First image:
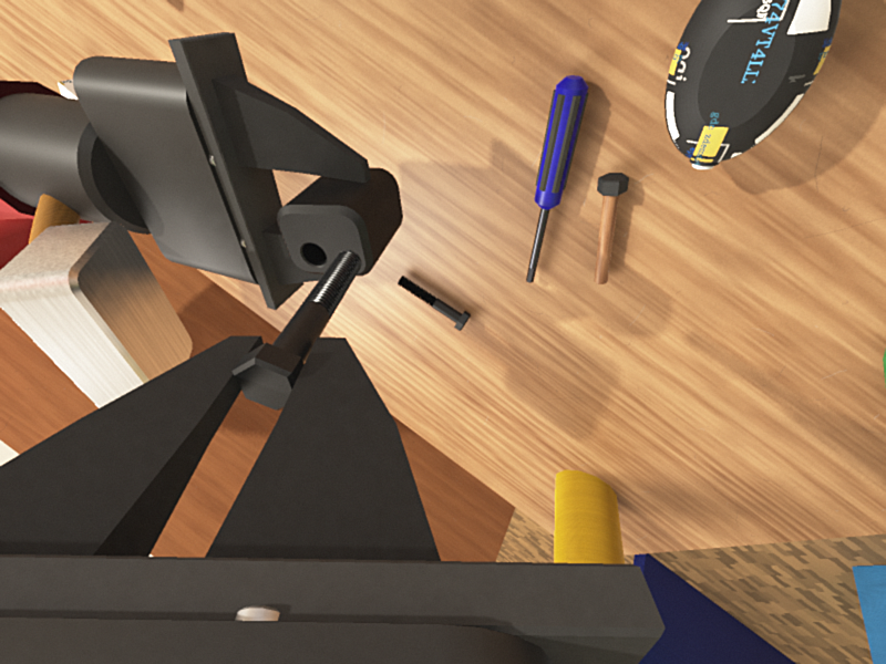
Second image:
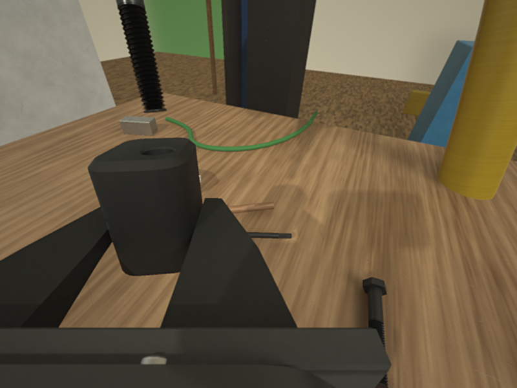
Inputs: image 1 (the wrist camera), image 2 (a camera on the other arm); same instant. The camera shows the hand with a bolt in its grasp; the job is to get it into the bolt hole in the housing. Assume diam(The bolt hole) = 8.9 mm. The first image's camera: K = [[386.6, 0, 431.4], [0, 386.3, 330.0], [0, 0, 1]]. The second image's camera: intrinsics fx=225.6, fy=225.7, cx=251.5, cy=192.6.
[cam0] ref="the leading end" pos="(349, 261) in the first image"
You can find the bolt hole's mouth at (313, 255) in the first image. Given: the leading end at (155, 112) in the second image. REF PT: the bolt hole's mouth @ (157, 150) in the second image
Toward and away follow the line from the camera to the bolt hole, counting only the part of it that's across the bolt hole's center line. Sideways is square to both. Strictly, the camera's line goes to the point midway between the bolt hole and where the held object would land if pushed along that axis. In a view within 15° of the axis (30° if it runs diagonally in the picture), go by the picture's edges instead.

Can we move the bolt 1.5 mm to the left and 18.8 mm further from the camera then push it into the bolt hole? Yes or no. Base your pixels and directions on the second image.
No. That move goes the wrong way. Tilt the bolt's rear end 2 deg to the right and 8 deg nearer to the camera, pivoting on its leading end. Move the bolt 1.5 mm to the left and 18.8 mm nearer to the camera. Then slide it straight in.
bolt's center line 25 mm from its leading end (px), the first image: (320, 304)
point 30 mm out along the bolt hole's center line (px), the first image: (265, 308)
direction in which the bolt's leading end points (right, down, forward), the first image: [0.13, -0.59, 0.80]
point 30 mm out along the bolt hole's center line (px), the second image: (133, 25)
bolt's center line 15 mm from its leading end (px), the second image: (144, 63)
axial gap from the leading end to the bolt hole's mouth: 9.0 mm
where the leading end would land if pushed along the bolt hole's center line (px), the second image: (160, 138)
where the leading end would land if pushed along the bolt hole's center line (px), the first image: (360, 246)
